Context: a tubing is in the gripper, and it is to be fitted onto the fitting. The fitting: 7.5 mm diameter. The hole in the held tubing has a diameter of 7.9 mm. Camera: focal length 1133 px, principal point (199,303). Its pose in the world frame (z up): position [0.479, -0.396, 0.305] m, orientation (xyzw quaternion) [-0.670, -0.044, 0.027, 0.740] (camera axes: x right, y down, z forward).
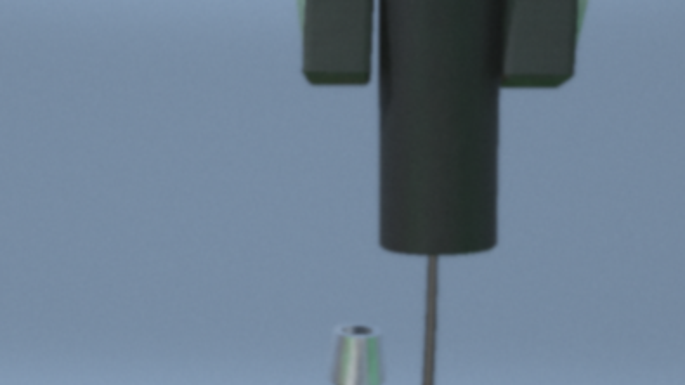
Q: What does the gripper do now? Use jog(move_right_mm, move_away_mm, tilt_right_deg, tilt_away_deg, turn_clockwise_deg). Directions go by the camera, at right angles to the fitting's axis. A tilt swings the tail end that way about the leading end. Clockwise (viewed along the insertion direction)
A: jog(-8.5, 3.1, 3, -3, 0)

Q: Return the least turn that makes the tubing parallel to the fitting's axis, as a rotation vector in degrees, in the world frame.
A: [4, 2, 1]

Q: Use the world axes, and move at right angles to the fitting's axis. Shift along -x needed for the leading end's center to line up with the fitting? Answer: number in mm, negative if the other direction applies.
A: 8.2

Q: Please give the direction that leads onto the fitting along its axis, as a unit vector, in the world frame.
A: [-0.01, 0.36, -0.93]

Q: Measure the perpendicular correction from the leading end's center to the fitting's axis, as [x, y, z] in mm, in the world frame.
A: [-8.2, 3.4, 1.4]

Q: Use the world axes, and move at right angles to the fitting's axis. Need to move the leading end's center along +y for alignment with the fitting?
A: Yes
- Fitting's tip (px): (357,330)
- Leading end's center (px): (437,246)
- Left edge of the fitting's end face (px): (333,329)
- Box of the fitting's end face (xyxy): [333, 323, 382, 337]
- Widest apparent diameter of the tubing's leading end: 118 px
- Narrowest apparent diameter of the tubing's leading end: 19 px
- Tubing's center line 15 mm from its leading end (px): (438,109)
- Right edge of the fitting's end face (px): (382,331)
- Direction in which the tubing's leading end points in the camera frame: [0.04, 0.98, 0.21]
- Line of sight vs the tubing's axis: 81 degrees
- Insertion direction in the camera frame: [0.00, 0.96, 0.27]

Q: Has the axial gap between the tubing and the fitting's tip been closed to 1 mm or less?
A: No
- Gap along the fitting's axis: 11.1 mm
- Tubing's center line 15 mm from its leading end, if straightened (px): (445,110)
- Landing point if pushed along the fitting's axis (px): (432,342)
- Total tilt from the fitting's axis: 4 degrees
